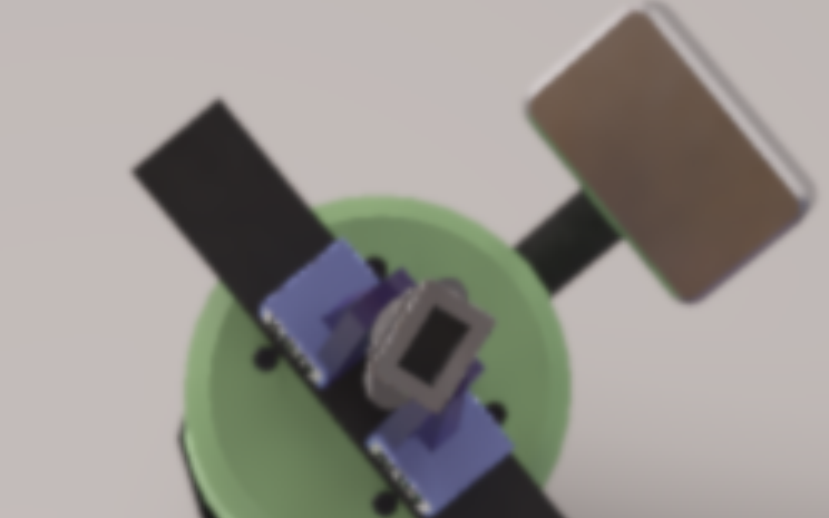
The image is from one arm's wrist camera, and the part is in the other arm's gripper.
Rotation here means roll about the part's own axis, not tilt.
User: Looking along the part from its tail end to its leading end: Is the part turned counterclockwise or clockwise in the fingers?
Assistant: clockwise

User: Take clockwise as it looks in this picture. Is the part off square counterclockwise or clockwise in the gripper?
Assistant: counterclockwise

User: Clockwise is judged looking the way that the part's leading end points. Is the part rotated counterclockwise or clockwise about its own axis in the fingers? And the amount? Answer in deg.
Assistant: clockwise, 18°
